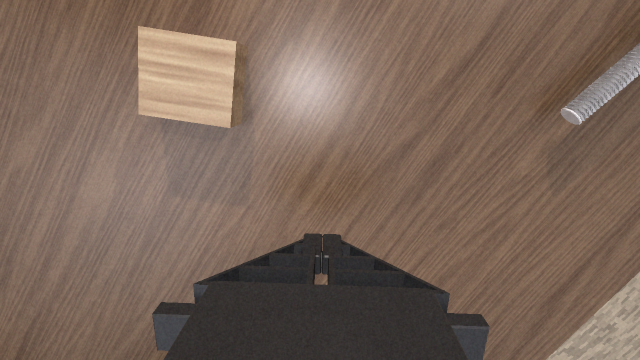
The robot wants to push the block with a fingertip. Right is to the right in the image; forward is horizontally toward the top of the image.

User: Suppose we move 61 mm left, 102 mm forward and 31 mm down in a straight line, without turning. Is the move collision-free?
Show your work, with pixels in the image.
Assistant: Path of the gripper's tip: (322, 241) to (194, 11)
Height above the table: 24 mm to -8 mm
After 57 mm, a finger hits the block at (230, 125).
Answer: No
